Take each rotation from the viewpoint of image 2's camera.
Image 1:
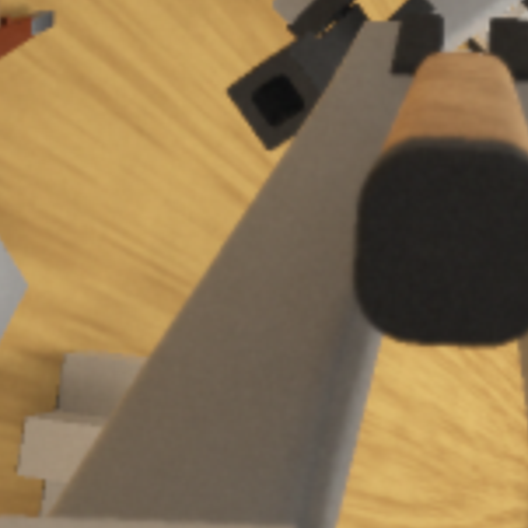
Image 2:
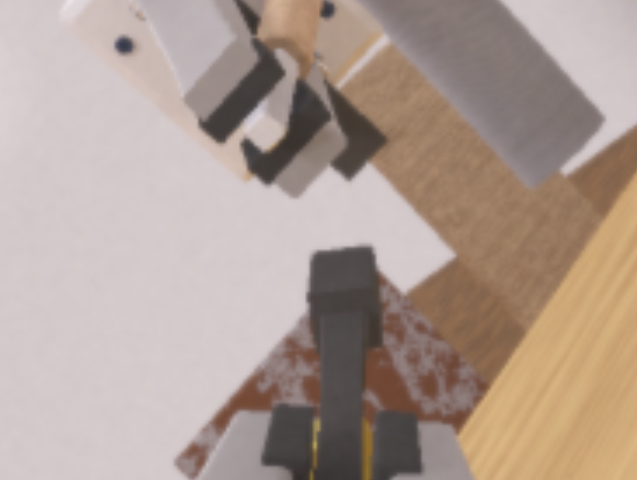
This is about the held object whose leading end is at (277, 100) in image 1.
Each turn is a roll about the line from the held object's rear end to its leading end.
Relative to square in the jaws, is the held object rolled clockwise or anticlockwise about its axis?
anticlockwise
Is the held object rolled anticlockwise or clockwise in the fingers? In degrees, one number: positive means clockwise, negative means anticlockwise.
-12
